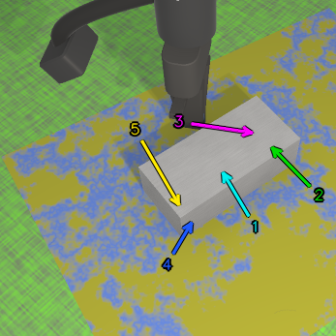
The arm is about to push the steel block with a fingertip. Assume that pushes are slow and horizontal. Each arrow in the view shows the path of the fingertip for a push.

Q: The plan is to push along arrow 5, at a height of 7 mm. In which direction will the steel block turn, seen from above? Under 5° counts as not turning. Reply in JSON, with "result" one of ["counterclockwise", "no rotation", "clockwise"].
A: {"result": "counterclockwise"}
